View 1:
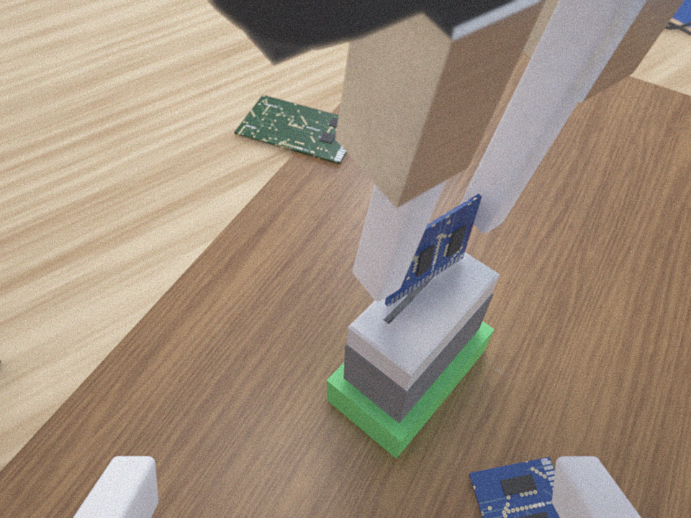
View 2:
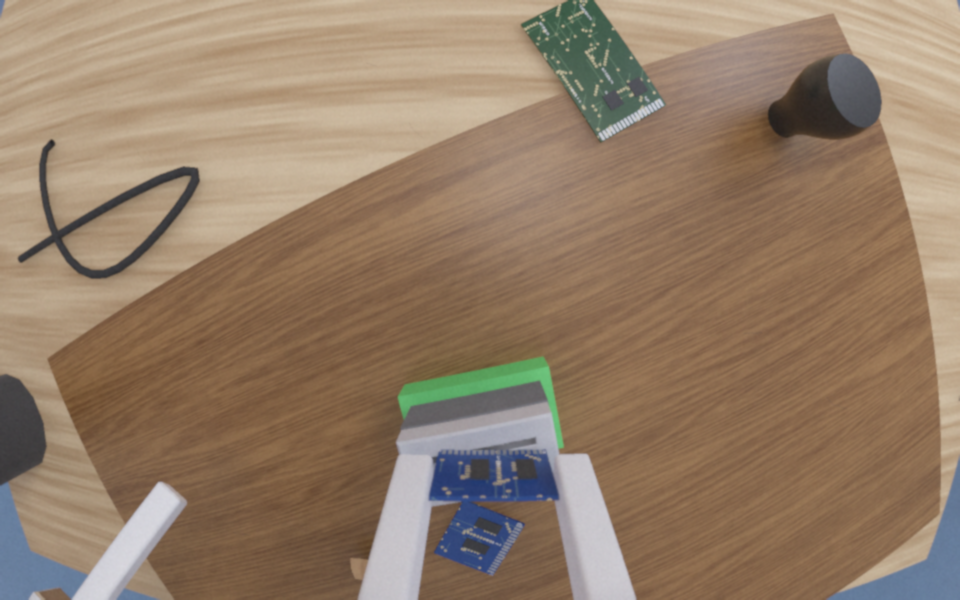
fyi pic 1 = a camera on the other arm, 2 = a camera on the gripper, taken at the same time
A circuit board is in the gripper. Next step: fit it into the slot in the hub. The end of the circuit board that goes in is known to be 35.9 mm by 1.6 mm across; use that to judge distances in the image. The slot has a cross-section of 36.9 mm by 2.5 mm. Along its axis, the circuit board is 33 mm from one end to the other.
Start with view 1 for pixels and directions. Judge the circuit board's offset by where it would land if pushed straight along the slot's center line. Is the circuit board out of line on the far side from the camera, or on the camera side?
On the far side from the camera, 3.0 mm.

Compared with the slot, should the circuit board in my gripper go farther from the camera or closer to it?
It should go closer to the camera.

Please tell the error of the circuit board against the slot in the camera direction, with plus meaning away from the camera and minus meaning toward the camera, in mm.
+3.0 mm

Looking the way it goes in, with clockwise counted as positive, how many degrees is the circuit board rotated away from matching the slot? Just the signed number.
+12

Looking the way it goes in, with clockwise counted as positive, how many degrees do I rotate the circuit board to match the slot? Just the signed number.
-12

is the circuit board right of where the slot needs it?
yes

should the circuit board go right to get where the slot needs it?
no

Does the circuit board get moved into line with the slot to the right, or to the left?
left
